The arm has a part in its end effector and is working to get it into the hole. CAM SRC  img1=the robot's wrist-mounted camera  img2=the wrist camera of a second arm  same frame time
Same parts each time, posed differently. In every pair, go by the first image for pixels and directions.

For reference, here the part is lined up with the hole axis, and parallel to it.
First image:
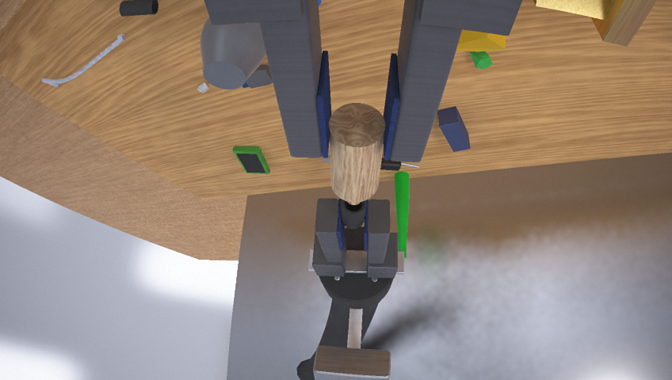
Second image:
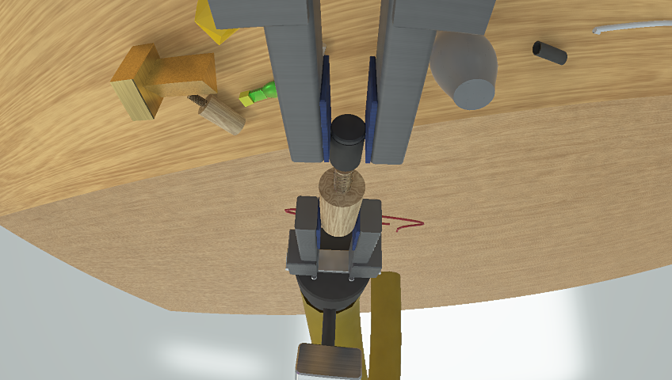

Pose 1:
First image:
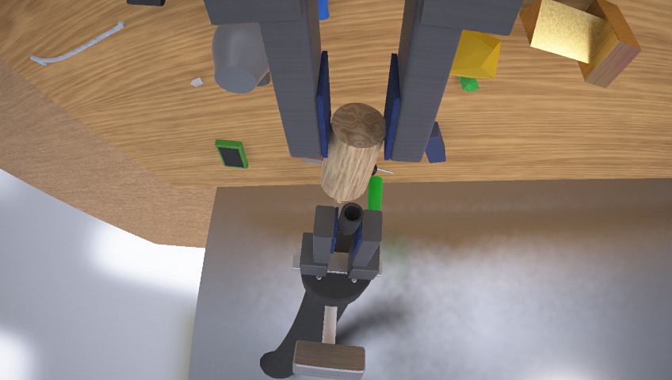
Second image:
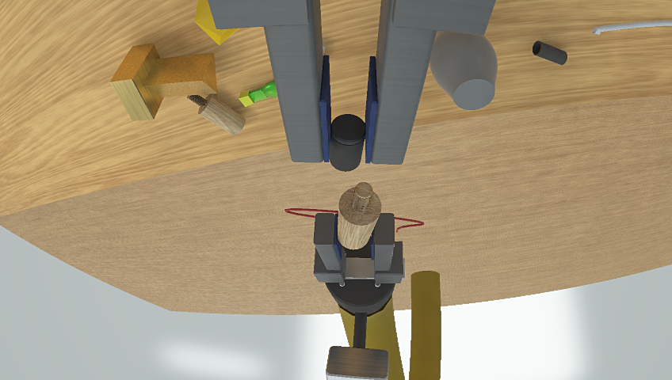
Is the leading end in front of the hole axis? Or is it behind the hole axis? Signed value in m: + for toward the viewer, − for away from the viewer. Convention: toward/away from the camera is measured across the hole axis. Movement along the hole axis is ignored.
0.0045

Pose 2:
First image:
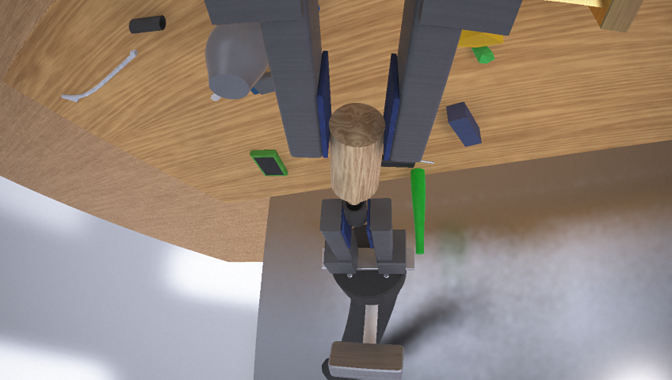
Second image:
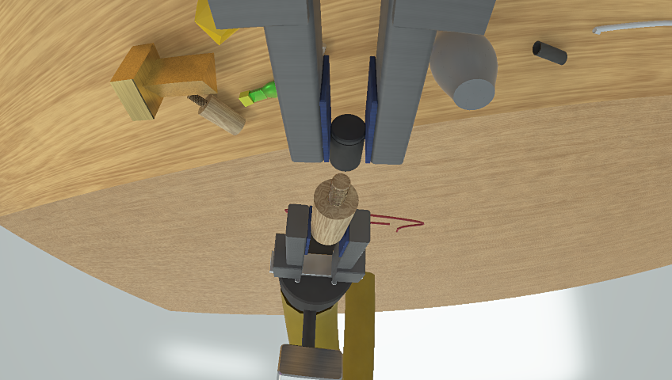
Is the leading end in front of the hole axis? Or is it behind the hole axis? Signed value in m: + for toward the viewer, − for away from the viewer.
0.0040
